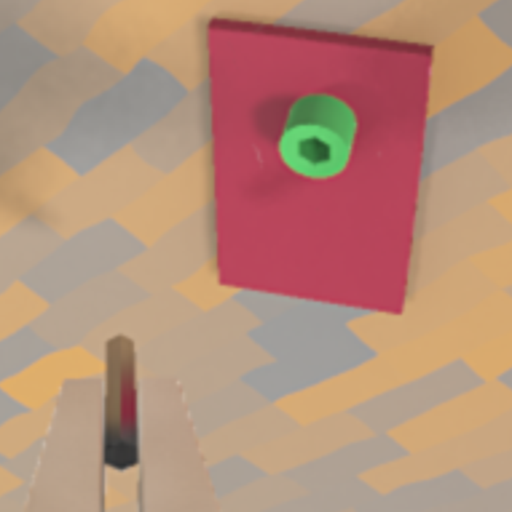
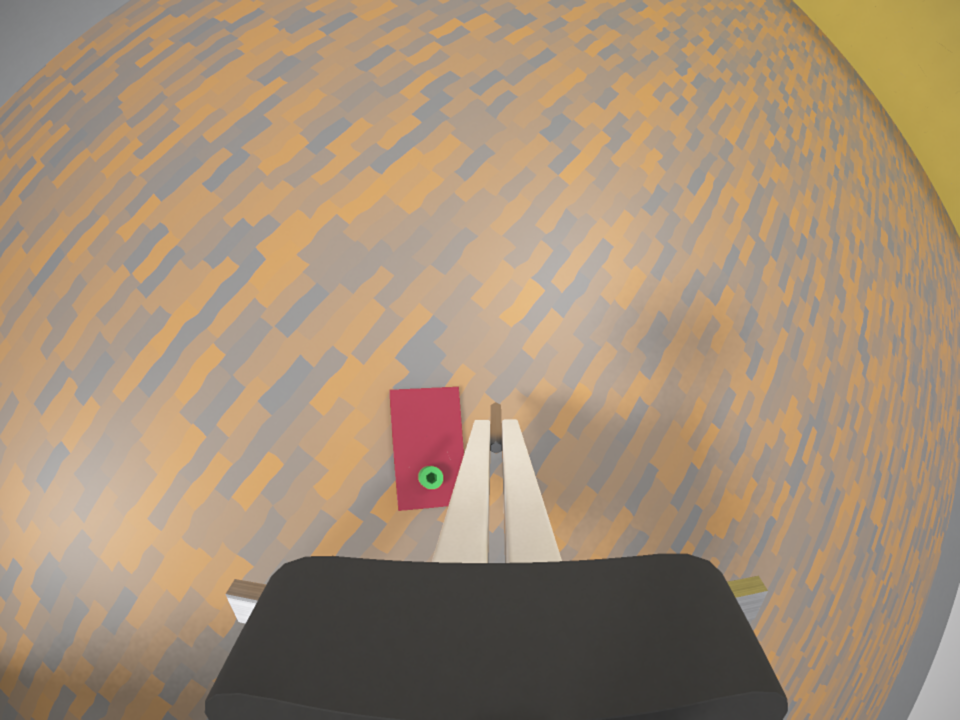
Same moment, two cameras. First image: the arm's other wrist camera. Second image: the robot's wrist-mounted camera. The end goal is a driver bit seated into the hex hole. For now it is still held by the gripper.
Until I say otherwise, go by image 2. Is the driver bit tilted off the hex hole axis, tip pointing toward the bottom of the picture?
no
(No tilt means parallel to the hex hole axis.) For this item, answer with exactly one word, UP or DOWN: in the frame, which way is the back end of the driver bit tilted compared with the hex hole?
DOWN
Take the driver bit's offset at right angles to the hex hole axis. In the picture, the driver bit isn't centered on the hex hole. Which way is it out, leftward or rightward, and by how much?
Rightward, 22.2 mm
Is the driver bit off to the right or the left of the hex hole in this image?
The right
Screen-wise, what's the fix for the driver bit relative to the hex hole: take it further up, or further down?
Take it further down on the screen.
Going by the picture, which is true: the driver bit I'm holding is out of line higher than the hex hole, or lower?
higher
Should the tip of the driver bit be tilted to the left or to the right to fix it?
The tip should be tilted to the left.
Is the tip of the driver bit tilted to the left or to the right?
The tip is tilted to the right.
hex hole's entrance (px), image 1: [313, 151]
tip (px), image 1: [120, 347]
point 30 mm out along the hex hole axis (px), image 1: [267, 311]
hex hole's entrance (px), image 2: [431, 477]
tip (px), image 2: [495, 407]
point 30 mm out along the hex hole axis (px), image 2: [446, 484]
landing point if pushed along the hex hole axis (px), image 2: [482, 410]
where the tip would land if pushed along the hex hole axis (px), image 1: [156, 257]
